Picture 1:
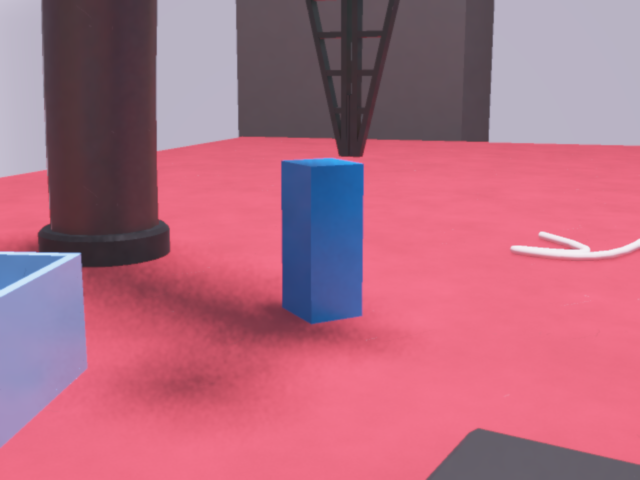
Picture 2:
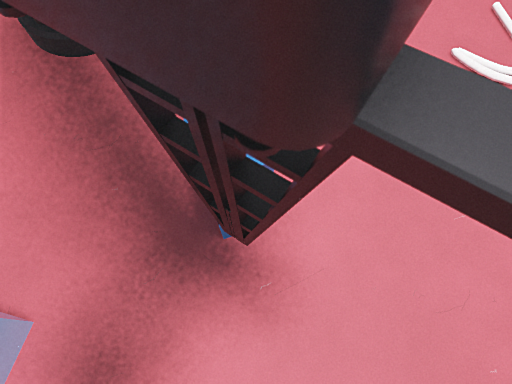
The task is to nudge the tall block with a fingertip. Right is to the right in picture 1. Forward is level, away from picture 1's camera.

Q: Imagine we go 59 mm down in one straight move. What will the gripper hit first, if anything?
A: Nothing
